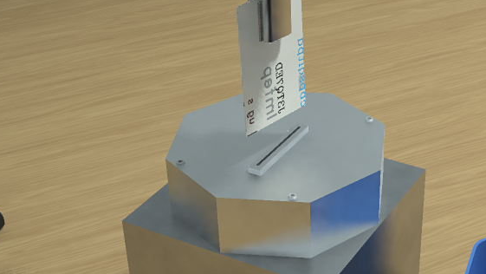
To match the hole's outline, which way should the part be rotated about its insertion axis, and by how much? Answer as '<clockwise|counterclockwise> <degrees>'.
counterclockwise 13
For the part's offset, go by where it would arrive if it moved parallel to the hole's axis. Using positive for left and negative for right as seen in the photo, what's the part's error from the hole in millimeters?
+1.0 mm
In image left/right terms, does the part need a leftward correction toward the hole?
No
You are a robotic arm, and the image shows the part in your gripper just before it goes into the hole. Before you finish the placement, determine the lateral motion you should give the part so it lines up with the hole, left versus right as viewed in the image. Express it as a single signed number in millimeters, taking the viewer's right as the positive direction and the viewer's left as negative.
+1.0 mm
